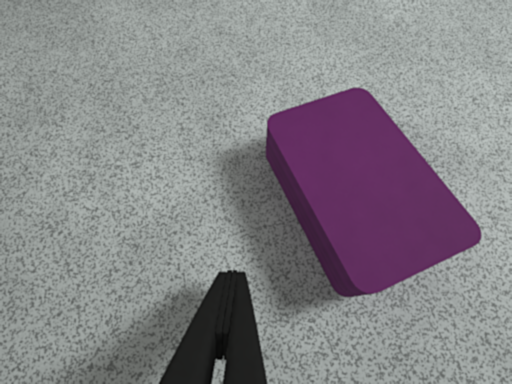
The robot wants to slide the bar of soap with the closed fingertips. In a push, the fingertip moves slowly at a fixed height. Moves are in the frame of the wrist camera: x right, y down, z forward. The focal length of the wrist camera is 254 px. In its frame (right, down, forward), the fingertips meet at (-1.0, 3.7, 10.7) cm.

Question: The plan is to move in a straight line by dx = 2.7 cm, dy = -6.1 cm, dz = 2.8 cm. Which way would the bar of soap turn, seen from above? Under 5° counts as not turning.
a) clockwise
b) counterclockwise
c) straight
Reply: a
